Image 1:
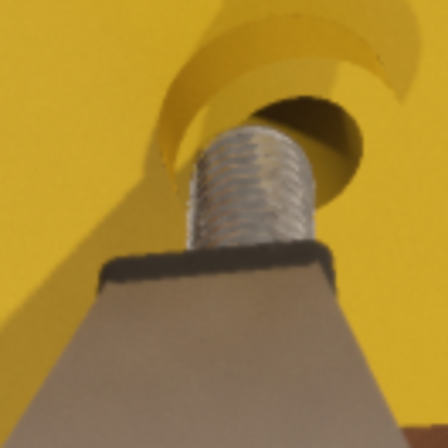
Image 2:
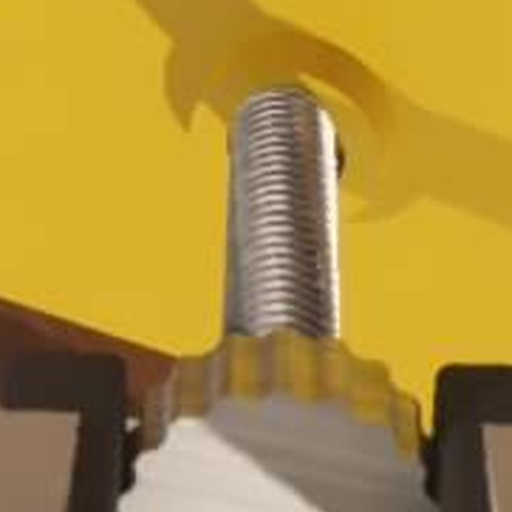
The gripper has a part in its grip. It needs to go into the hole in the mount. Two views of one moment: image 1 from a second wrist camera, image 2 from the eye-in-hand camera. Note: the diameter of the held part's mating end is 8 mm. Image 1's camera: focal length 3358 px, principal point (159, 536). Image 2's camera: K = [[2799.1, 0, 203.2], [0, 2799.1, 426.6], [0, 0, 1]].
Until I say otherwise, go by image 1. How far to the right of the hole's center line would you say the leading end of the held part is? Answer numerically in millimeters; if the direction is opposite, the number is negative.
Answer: -3
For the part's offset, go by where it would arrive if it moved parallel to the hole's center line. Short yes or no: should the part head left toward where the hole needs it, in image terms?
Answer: No
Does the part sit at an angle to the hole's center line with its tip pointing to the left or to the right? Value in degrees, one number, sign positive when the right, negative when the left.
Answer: 9
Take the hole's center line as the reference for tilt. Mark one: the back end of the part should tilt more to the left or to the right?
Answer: right
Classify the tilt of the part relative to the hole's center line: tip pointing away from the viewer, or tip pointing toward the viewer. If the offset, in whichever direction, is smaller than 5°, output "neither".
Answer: Away
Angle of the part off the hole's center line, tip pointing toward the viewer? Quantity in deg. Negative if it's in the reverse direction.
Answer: -16
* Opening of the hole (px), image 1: (291, 158)
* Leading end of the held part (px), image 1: (252, 178)
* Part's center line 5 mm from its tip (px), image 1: (251, 212)
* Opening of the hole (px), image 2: (285, 150)
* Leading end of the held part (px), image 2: (282, 130)
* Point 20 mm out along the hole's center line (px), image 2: (218, 314)
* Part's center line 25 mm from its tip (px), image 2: (280, 280)
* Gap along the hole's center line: 1 mm
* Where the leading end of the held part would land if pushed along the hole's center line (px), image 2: (286, 120)
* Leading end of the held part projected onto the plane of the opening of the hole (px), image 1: (247, 167)
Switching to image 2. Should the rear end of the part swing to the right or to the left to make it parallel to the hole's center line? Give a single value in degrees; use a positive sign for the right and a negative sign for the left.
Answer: -9
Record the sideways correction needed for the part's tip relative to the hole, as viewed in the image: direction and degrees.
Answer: Right, 9°
